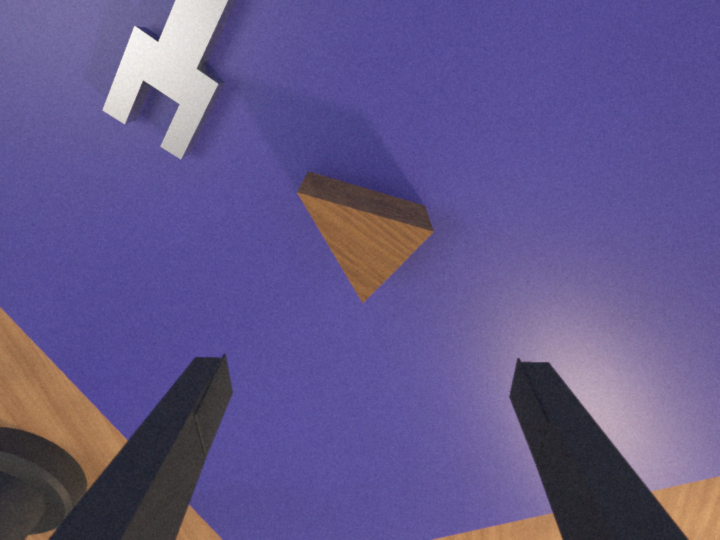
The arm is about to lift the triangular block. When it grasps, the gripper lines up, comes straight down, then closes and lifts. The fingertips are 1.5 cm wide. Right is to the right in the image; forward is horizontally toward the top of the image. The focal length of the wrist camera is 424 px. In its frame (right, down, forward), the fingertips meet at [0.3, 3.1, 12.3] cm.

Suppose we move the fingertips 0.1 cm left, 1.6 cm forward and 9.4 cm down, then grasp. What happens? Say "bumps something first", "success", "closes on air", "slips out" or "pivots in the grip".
success
